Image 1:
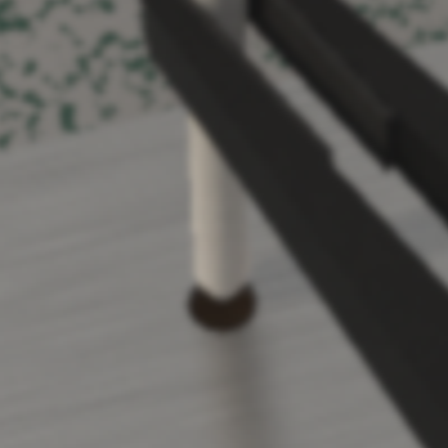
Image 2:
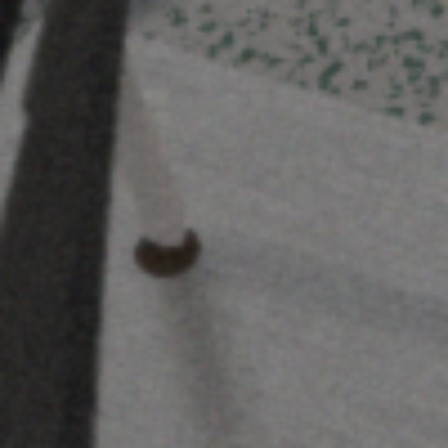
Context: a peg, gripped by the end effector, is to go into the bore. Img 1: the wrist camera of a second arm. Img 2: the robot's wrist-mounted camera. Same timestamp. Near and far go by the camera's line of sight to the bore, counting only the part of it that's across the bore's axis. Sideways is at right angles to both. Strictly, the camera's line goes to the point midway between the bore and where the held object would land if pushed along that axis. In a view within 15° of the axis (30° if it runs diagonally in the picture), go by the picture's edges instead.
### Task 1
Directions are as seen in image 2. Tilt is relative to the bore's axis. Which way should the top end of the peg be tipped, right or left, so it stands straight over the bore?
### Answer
It should be tipped right.
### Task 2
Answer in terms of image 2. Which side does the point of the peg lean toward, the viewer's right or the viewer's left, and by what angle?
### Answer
The viewer's right, 2.8°
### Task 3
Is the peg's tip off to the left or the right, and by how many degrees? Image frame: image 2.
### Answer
The right, 2.8°
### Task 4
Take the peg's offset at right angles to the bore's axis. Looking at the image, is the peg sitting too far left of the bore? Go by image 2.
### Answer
No
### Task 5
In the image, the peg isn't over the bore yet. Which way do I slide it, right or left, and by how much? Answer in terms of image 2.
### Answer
Left, 0.7 mm
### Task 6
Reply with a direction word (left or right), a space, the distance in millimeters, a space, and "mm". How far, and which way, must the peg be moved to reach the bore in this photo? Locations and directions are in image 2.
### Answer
left 0.7 mm
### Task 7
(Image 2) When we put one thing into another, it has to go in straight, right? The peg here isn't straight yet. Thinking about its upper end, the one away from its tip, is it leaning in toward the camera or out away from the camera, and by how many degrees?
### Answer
In toward the camera, 4.6 degrees.
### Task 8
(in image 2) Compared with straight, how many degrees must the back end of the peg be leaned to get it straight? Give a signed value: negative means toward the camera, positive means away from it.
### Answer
+4.6°
